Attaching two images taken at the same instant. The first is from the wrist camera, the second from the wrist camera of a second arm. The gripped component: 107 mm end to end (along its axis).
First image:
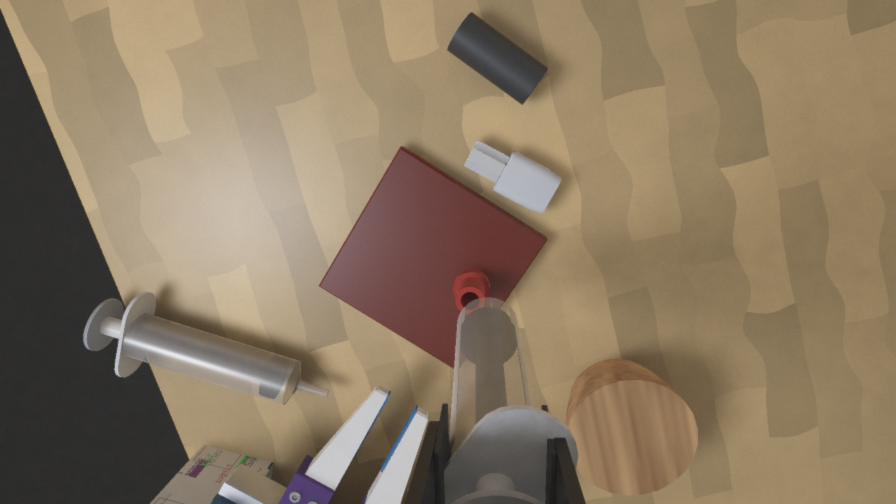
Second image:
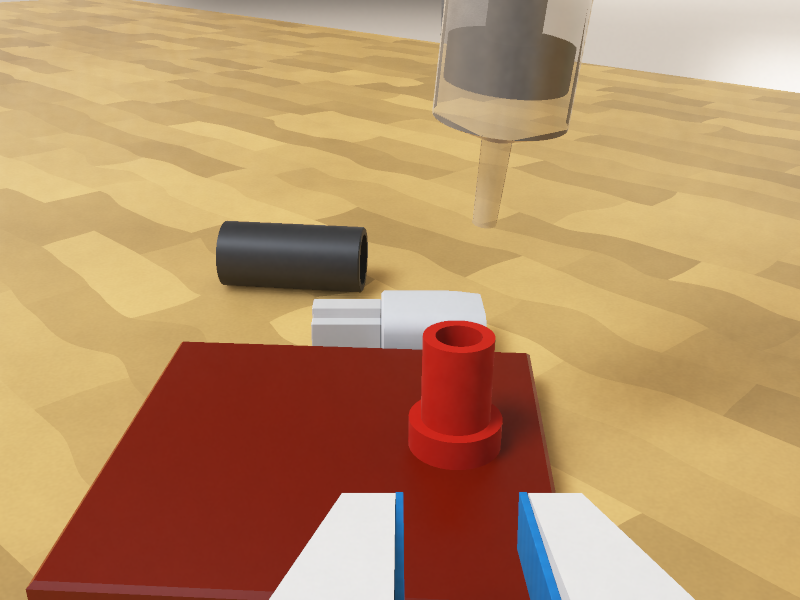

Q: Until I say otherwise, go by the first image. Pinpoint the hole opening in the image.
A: (470, 301)

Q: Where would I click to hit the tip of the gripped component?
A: (486, 304)

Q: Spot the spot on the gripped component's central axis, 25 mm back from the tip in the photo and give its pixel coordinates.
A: (488, 336)

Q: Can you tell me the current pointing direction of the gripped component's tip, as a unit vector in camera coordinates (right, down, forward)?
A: [0.05, -0.32, 0.94]

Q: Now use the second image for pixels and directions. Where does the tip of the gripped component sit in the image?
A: (484, 223)

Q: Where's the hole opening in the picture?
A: (459, 335)

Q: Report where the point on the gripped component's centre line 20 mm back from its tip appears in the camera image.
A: (503, 98)

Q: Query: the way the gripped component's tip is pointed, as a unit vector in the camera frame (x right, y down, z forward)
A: [-0.09, 0.87, 0.48]

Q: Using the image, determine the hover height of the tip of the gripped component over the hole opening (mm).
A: 16 mm

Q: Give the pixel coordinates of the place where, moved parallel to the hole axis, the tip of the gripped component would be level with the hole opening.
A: (479, 317)

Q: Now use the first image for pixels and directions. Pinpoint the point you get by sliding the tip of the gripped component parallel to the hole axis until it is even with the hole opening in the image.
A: (487, 291)

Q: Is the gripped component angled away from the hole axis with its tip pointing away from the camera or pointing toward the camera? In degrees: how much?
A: Toward, 6.0°

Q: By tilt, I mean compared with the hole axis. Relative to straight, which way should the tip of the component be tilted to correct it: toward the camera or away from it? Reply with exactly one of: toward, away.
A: away

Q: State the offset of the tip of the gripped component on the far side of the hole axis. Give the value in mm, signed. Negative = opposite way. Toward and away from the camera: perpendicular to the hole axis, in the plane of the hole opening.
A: -5

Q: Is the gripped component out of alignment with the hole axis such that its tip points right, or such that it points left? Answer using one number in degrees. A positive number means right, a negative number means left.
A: -2.3

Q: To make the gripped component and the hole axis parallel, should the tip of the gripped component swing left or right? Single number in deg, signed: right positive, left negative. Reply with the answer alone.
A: 2.3
